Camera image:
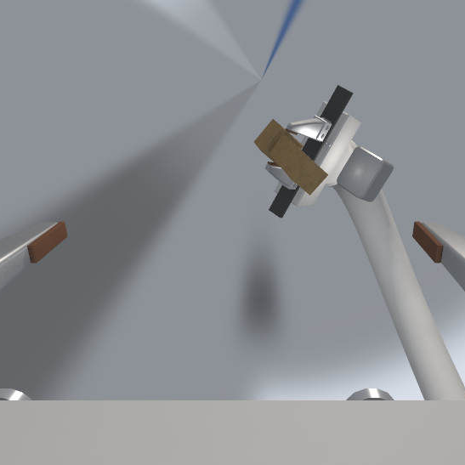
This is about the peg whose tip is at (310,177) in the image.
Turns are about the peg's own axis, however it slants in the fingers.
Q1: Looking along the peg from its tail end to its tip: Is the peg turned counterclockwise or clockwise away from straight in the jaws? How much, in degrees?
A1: 13.3° counterclockwise
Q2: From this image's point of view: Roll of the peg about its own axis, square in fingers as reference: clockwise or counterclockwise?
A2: Clockwise
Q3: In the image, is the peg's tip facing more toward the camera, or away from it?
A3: Toward
